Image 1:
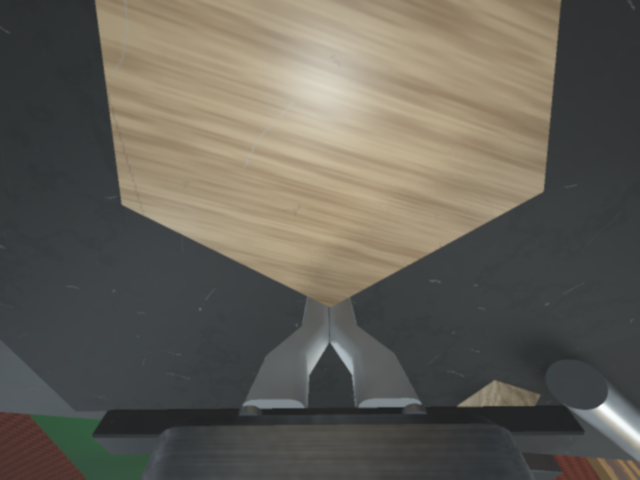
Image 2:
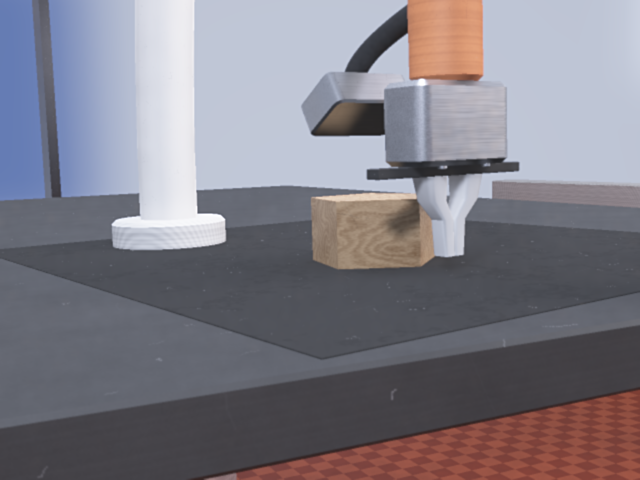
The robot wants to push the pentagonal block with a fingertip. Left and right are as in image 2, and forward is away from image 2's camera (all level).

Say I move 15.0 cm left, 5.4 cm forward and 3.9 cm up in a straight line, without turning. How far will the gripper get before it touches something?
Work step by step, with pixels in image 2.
Path of the gripper's tip: (448, 254) to (197, 189)
Height above the table: 0.9 cm to 4.9 cm
After 2.4 cm, a finger hits the pentagonal block at (417, 198).
Answer: About 2.4 cm
